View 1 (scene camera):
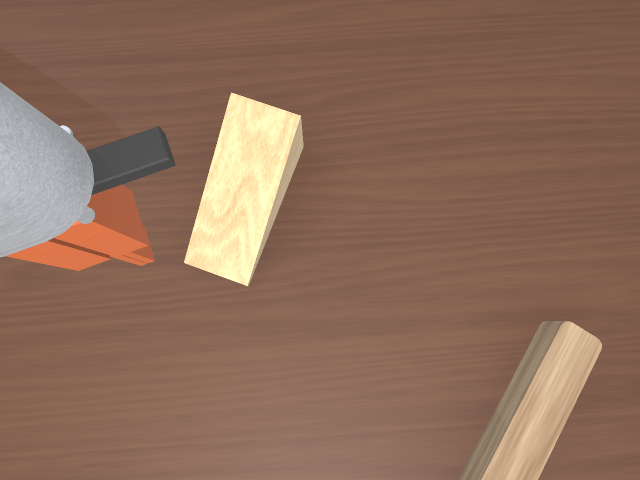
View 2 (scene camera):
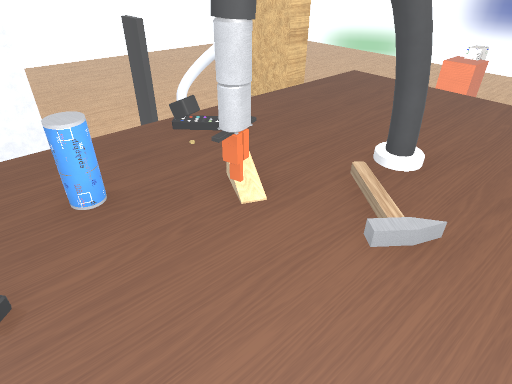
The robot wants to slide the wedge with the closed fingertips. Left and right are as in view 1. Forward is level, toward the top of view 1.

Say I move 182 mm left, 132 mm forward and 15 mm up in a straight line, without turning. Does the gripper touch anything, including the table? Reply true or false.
true
